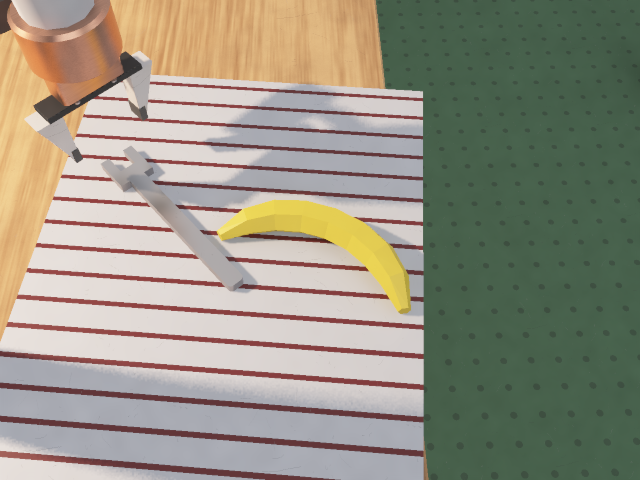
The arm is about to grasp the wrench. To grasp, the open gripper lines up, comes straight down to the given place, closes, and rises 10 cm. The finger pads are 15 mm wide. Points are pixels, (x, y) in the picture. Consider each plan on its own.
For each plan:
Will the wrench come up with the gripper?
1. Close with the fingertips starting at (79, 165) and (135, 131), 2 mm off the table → No
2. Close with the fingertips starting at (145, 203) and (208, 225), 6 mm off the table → No
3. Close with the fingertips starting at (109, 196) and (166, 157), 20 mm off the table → No
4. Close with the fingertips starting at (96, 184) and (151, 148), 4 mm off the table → Yes
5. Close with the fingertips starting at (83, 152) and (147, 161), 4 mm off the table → No
